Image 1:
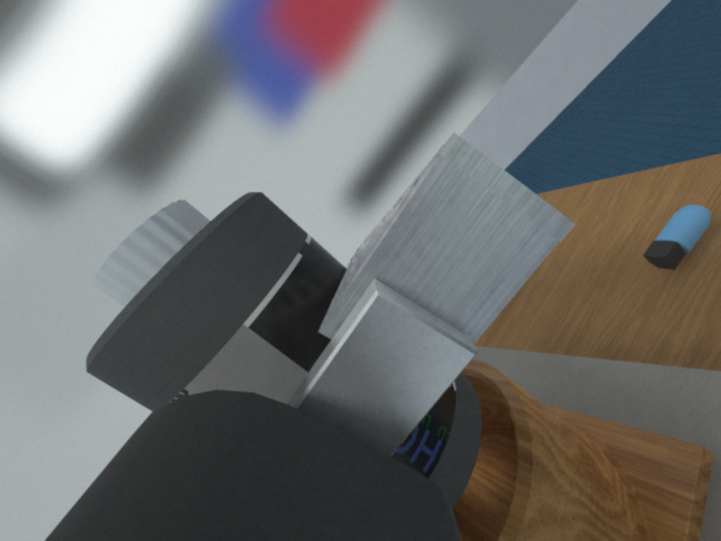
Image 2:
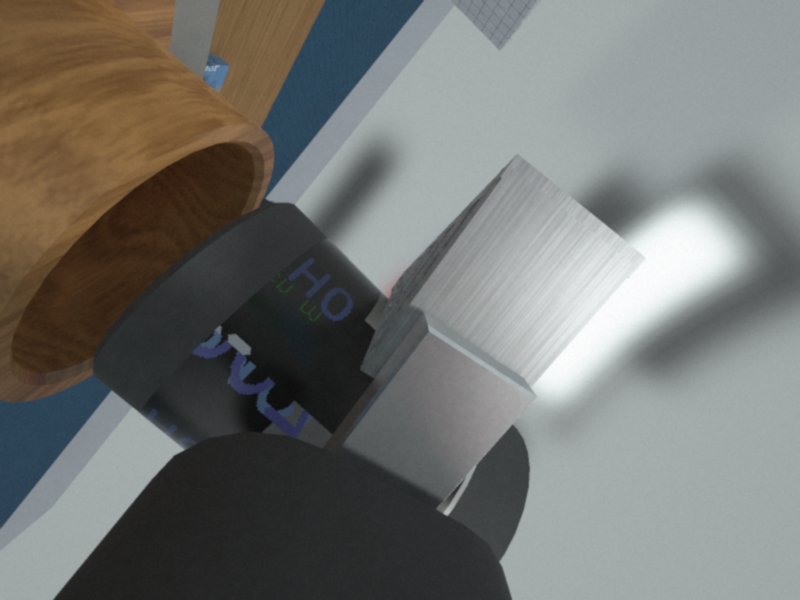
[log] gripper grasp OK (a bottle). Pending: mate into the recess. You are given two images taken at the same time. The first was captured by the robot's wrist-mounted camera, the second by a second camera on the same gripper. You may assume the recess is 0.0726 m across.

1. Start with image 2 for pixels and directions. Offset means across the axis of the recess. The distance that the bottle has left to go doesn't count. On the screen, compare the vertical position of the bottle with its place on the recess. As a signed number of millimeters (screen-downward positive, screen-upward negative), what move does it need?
+1.5 mm
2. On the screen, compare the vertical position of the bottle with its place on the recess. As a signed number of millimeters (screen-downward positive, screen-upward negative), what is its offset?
-1.5 mm
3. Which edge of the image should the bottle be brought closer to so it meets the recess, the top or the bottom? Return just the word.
bottom
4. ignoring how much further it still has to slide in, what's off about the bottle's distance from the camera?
it's too far
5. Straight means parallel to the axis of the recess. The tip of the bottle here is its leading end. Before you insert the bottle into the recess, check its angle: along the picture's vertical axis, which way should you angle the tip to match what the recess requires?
Down
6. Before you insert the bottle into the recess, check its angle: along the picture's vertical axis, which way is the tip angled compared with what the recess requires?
Up
